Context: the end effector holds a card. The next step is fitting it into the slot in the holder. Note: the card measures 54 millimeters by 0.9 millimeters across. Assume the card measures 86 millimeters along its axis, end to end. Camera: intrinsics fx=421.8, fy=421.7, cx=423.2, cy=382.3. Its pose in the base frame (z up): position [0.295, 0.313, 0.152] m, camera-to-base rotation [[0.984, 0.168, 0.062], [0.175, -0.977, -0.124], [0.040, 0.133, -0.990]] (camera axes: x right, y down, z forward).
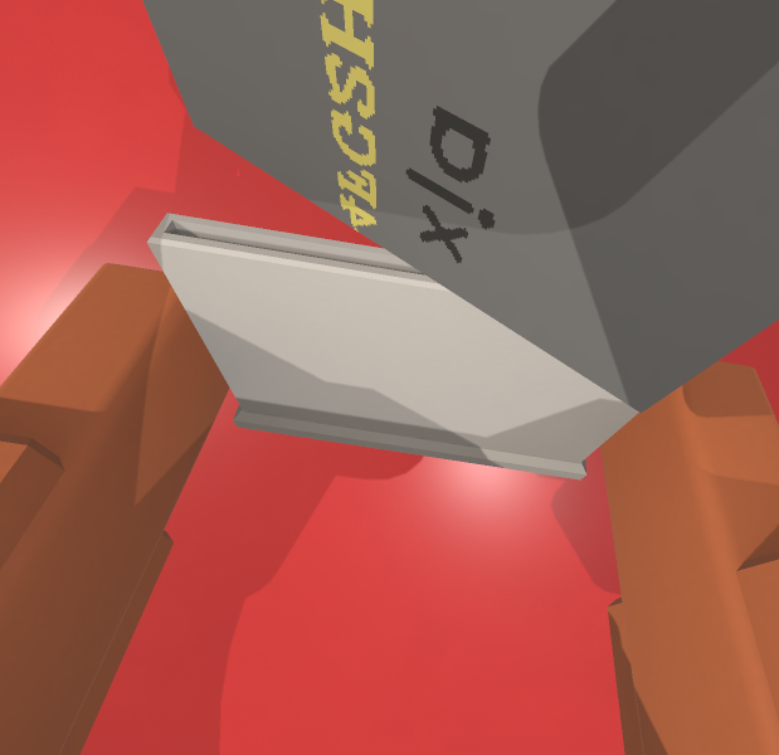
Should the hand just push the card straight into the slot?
No. Swing the card's back end 5 degrees to the far side, pivoting on its tip. Twist it 29 degrees counterclockwise, as seen from its back end. Shift the card 5 mm right and 1 mm to the near side. Then slide it straight in.
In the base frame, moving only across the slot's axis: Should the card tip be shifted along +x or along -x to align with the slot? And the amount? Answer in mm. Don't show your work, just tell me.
+x, 5 mm
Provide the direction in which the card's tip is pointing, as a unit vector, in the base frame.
[0.04, -0.55, -0.83]
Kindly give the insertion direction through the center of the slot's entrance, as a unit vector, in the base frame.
[0.04, -0.63, -0.78]
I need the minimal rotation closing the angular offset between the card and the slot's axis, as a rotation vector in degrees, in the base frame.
[-5, 0, 0]
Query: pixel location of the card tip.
(390, 249)
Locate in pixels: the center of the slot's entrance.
(443, 271)
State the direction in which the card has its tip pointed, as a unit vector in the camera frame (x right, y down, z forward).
[-0.09, 0.44, 0.89]
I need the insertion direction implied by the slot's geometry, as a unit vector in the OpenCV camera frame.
[-0.10, 0.52, 0.85]
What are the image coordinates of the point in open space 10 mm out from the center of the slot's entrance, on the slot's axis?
(461, 177)
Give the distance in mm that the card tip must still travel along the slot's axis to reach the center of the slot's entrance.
1 mm
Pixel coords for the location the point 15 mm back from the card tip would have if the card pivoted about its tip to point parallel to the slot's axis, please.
(398, 73)
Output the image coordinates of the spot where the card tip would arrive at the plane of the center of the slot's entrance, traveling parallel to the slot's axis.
(390, 260)
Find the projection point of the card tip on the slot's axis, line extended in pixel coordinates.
(445, 260)
